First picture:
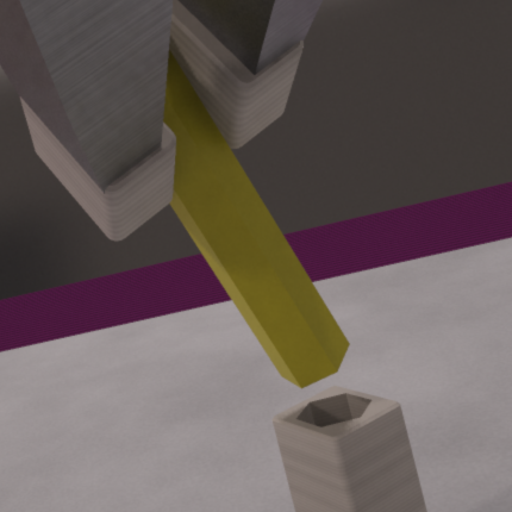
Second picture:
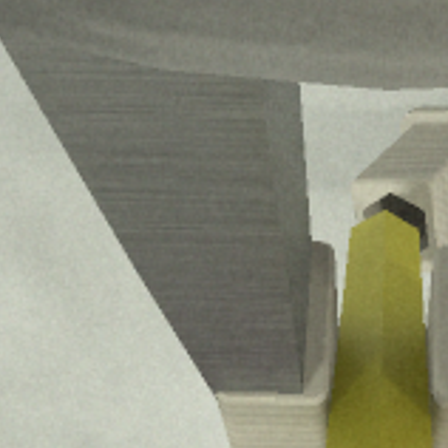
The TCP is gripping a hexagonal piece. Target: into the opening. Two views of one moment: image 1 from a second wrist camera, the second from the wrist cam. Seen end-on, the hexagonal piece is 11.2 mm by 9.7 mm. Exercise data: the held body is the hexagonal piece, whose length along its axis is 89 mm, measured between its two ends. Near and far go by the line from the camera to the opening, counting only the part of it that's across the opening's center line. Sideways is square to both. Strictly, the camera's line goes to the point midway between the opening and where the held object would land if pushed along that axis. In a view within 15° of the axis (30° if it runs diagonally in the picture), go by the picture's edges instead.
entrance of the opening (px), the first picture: (333, 409)
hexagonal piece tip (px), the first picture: (315, 360)
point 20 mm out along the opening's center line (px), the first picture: (300, 278)
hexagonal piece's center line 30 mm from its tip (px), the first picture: (211, 195)
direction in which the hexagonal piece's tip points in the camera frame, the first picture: [0.52, 0.82, 0.24]
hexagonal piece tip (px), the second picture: (384, 247)
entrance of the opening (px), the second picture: (395, 228)
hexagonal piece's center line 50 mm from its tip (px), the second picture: (380, 416)
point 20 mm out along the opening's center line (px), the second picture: (342, 286)
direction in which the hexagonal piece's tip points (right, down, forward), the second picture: [0.01, -0.47, 0.89]
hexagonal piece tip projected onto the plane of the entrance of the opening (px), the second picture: (404, 225)
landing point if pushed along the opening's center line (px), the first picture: (328, 414)
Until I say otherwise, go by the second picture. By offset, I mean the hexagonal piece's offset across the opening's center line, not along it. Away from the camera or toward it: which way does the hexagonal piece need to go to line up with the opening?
away
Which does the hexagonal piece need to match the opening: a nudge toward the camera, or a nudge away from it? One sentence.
It needs a nudge away from the camera.
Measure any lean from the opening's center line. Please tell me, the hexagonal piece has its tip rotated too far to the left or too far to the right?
Too far to the left.
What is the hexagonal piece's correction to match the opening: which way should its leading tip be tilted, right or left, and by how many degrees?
Right, 13 degrees
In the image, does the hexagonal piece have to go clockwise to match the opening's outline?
No.
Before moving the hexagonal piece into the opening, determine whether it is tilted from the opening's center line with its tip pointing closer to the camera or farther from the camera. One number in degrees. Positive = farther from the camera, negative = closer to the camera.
18
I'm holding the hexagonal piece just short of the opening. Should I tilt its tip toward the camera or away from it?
Toward the camera.
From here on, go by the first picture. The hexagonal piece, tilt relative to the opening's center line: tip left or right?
right
